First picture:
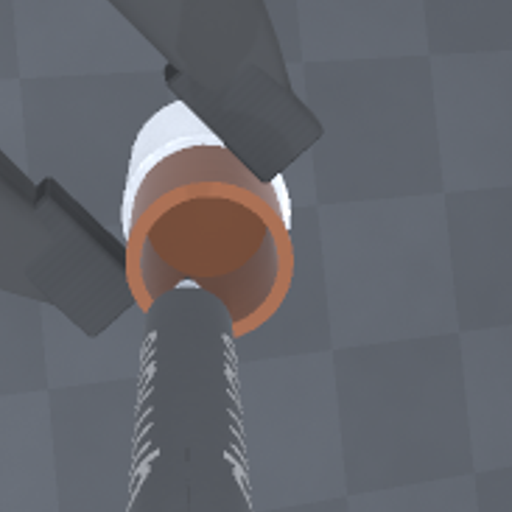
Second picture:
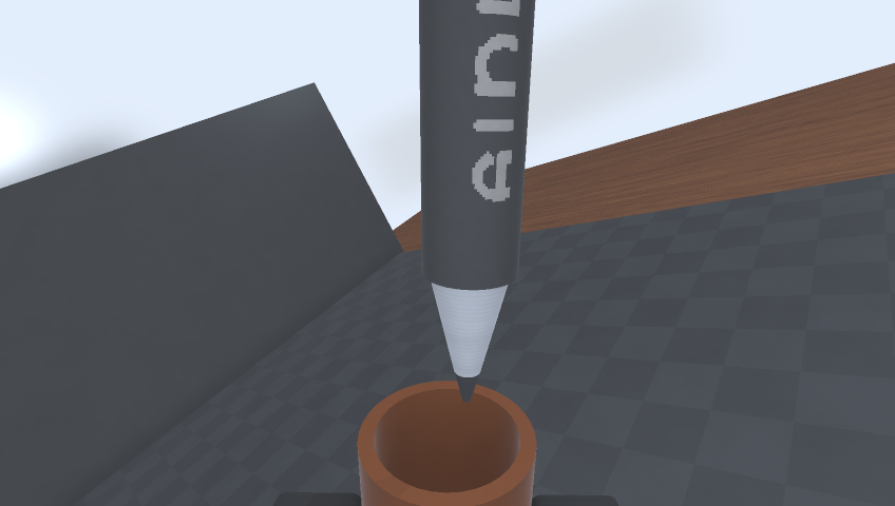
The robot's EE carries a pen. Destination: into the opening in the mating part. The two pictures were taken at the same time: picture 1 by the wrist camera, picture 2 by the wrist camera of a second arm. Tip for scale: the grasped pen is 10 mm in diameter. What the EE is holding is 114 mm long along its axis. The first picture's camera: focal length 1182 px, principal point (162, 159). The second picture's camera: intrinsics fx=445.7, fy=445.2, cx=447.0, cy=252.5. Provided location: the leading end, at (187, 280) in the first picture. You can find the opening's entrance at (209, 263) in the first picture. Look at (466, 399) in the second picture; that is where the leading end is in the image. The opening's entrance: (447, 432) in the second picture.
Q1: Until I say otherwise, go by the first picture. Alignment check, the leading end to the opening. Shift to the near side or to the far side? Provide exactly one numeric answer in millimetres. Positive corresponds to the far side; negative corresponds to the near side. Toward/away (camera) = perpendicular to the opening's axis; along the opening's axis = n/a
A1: -0.1
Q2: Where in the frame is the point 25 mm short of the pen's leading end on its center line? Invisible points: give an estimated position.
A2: (188, 361)
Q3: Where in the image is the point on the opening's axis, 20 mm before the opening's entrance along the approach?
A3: (213, 319)
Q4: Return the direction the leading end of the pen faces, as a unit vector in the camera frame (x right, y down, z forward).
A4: [0.02, -0.24, 0.97]
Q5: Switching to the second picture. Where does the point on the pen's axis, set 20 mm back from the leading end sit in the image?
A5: (470, 233)
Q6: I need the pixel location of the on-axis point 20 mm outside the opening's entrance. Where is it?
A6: (448, 284)
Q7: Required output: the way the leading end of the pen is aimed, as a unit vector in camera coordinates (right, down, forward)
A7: [-0.01, 0.95, 0.32]
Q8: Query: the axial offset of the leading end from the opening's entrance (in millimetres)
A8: 6.3 mm
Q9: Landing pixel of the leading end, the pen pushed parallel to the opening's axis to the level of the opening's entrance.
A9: (465, 443)
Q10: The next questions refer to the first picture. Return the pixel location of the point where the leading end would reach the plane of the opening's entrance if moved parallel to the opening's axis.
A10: (187, 264)
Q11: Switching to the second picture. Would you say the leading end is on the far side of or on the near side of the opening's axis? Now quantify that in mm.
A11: near side, 1.8 mm
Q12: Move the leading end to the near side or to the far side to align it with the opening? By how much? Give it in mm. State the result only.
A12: far side, 1.8 mm
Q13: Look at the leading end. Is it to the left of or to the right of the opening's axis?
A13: right
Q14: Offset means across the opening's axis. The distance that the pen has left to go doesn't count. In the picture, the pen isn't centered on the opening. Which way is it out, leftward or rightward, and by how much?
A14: Rightward, 2.3 mm
